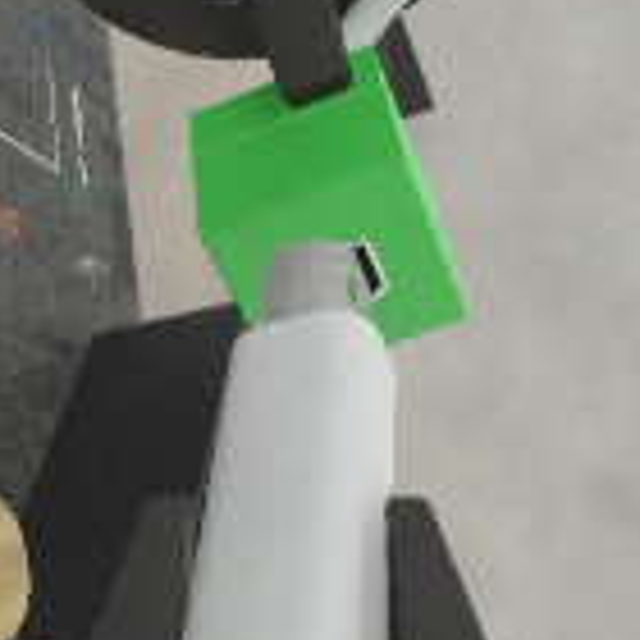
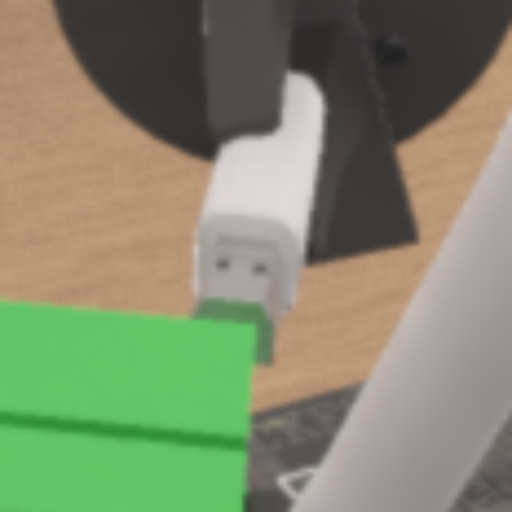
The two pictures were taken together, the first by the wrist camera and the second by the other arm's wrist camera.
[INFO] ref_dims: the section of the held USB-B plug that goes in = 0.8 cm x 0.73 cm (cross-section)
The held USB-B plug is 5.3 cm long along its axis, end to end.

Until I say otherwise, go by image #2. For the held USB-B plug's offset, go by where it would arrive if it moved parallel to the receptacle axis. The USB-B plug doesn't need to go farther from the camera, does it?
Yes, it does.
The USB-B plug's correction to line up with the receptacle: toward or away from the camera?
Away
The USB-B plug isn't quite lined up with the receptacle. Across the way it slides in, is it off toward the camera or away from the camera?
toward
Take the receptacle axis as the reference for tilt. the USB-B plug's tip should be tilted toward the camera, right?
no
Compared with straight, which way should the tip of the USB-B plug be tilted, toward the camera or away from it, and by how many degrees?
Away from the camera, 9°
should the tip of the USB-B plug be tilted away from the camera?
yes
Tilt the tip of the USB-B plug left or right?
Right
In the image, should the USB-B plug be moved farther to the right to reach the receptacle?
No
